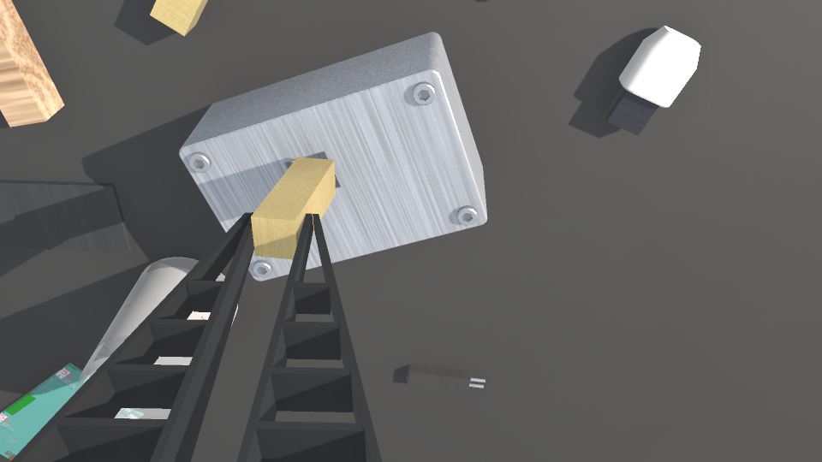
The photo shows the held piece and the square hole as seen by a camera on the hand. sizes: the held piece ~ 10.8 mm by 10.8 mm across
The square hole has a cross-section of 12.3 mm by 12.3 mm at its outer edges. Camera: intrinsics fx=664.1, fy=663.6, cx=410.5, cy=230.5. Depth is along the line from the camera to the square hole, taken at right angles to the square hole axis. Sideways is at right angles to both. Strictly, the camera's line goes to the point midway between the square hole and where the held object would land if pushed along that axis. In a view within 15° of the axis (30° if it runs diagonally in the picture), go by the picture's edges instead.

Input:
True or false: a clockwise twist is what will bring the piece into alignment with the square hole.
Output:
False
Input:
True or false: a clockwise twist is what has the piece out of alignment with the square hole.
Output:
True
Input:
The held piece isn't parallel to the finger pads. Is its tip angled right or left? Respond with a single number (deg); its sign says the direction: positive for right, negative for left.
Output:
+8
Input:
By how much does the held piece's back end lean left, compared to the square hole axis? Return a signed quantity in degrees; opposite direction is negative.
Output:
+8
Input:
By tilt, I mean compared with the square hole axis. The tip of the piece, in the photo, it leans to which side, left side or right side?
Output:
right
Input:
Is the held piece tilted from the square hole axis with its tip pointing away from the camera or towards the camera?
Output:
Away
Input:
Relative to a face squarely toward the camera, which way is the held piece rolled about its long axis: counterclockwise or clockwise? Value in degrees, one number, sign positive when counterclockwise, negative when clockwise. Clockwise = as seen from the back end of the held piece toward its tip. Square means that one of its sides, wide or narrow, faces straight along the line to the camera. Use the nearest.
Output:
+33
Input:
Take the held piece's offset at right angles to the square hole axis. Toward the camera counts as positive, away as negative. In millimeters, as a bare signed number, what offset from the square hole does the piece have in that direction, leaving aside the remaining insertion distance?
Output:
3
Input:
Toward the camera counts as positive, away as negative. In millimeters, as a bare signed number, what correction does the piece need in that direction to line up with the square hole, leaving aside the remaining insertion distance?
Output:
-3
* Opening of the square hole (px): (312, 175)
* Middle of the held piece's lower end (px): (316, 175)
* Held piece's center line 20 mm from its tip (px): (296, 206)
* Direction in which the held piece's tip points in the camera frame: [0.14, -0.47, 0.87]
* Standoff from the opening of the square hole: 4 mm
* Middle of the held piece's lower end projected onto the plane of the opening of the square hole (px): (318, 169)
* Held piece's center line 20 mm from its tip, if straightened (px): (304, 213)
